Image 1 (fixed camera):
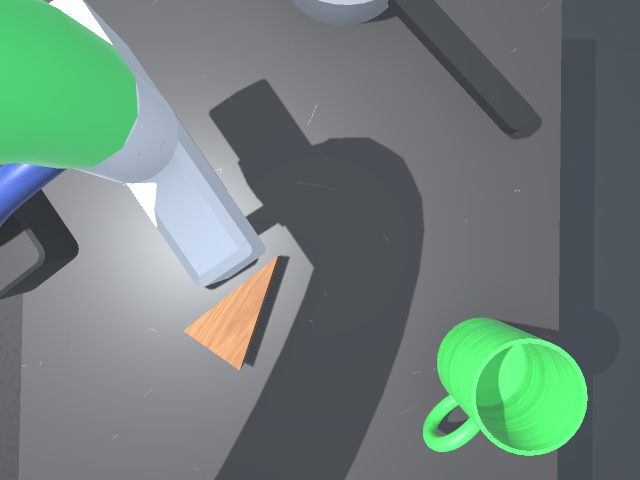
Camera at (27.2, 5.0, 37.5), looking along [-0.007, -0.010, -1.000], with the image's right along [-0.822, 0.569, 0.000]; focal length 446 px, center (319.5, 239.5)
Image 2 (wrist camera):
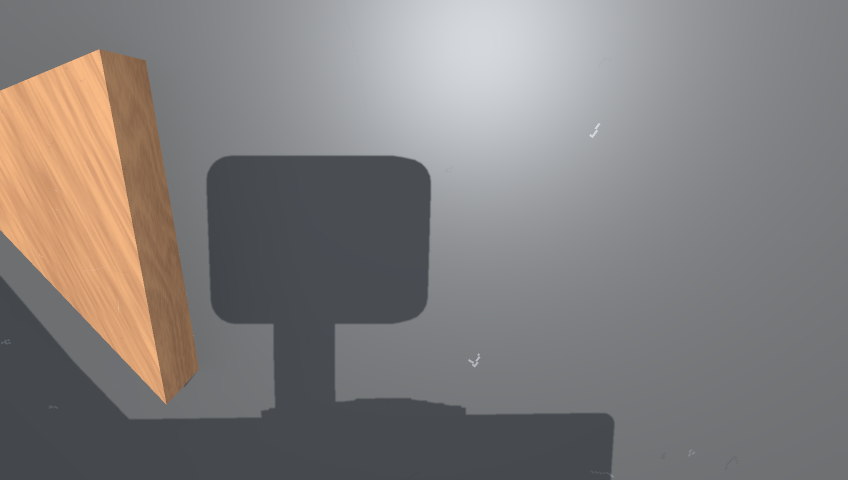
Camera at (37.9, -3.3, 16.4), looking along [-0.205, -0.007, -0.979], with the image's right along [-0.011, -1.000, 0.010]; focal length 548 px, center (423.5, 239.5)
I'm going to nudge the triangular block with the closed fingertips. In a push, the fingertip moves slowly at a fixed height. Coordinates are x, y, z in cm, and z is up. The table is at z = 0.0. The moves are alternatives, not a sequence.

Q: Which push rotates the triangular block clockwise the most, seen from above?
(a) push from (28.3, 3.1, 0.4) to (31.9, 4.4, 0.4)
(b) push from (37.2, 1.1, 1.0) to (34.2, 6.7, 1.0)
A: (b)

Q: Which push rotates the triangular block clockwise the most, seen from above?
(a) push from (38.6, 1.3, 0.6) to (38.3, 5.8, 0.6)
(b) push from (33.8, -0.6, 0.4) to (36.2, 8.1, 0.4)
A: (b)

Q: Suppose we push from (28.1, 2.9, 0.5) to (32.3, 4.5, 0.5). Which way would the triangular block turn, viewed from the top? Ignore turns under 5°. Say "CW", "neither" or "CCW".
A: neither

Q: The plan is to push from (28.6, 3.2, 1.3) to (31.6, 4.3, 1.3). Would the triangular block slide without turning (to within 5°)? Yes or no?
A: Yes

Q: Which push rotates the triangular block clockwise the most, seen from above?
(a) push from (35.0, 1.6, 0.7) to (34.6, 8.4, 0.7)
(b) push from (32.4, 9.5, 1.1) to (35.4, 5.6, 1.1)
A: (a)
